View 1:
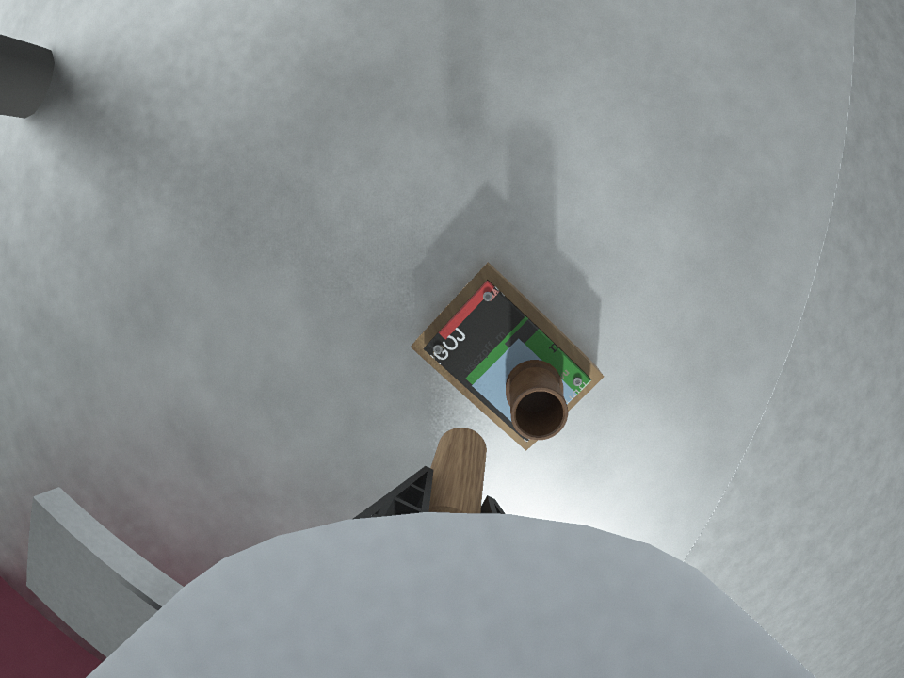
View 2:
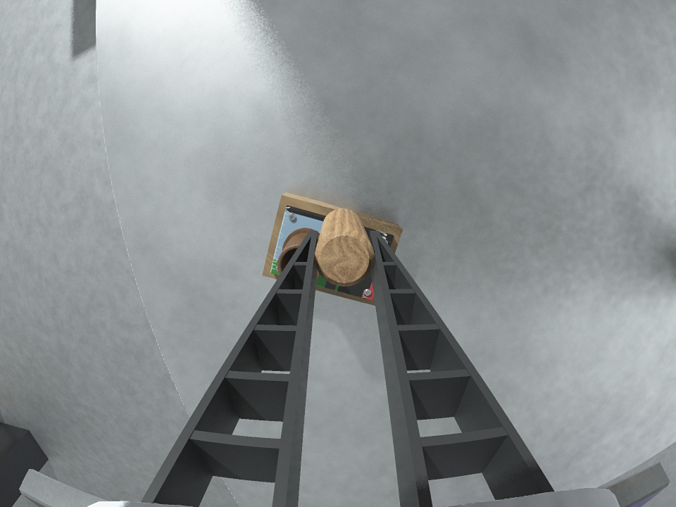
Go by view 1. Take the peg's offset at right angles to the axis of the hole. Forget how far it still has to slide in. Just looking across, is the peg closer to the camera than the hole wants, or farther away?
farther away

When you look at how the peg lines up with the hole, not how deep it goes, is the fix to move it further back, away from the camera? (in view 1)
No

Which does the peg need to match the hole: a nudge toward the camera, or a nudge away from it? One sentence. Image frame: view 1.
It needs a nudge toward the camera.

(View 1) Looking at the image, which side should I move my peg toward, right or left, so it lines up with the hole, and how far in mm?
Right, 32.3 mm
